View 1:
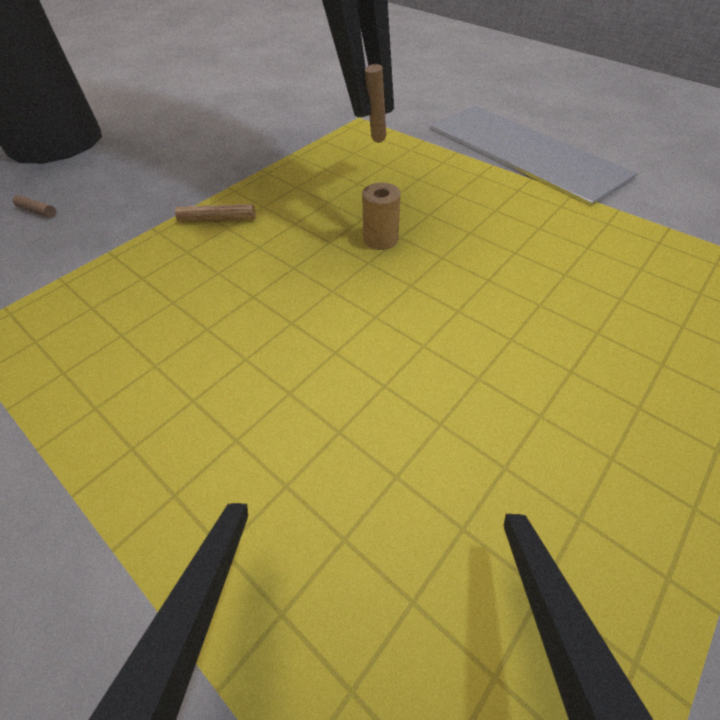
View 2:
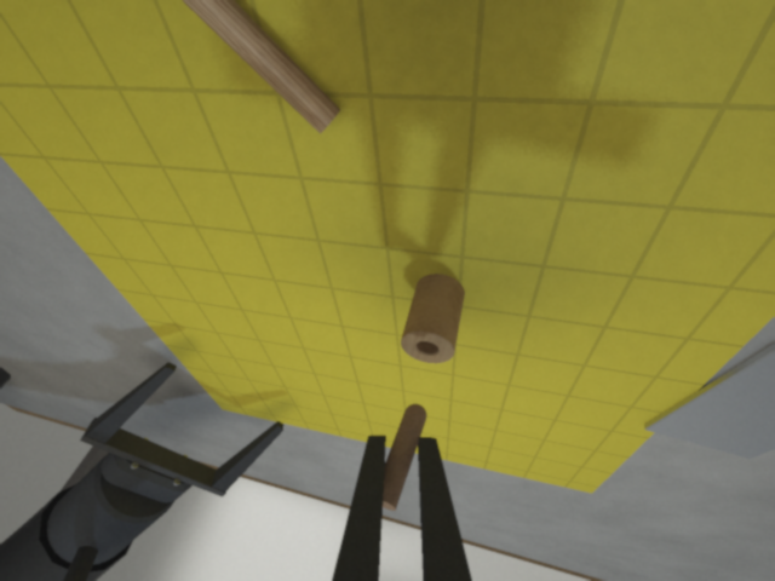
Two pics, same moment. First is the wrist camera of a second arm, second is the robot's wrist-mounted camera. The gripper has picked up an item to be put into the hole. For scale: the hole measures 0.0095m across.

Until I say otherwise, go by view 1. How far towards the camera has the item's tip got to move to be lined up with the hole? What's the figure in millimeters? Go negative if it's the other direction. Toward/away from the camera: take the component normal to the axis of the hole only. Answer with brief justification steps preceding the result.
View 1: tip at (379, 141), hole at (381, 192)
View 2: tip at (418, 405), hole at (426, 348)
Let g be the gap along the axis, d the offset away from view 1's camera, and s the offset to the right in view 1
s ≈ -1.5 mm
In view 1 it looks 25.9 mm out along the axis: 0.86 g + 0.51 d = 25.9
In view 2 it looks 21.1 mm out along the axis: 0.84 g - 0.39 d + 0.37 s = 21.1
Solving: g = 27.7 mm, d = 4.1 mm
So: +4.1
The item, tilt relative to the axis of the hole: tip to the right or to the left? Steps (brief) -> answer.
Tip at (379, 141)
30 mm back along its center line: (374, 81)
If it were straight, that would be at (379, 79)
The difference has a component of 5.2 px to the left
At about 2.03 px/mm, that's 5.2 / 2.03 = 2.6 mm
Its tail end leans asin(2.6 / 30) = 5° that way, so its tip points to the right
So: right
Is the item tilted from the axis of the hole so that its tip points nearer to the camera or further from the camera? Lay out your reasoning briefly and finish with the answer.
Tip at (379, 141)
30 mm back along its center line: (374, 81)
If it were straight, that would be at (379, 79)
The difference has a component of 1.9 px nearer to the camera
At about 0.79 px/mm, that's 1.9 / 0.79 = 2.4 mm
Its tail end leans asin(2.4 / 30) = 5° that way, so its tip points further from the camera
So: further
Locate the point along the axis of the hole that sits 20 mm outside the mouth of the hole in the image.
(381, 159)
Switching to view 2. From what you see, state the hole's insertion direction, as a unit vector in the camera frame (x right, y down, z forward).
[0.25, -0.74, 0.62]
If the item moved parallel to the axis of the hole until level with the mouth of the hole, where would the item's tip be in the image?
(432, 344)
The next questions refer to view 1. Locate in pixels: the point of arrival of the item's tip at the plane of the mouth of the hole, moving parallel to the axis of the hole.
(378, 188)
